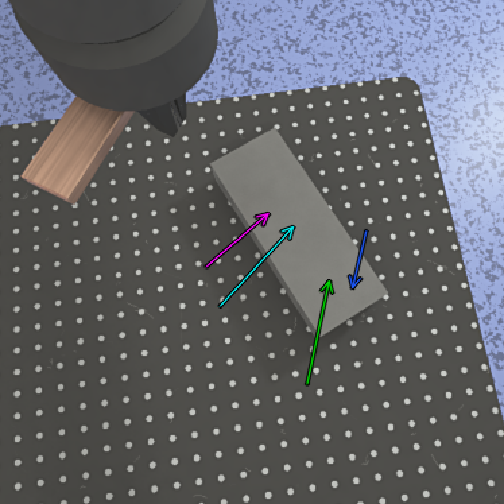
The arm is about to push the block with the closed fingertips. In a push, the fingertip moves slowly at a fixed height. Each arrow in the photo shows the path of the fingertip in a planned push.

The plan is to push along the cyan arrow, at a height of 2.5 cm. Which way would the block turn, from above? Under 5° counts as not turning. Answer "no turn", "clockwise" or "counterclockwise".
no turn
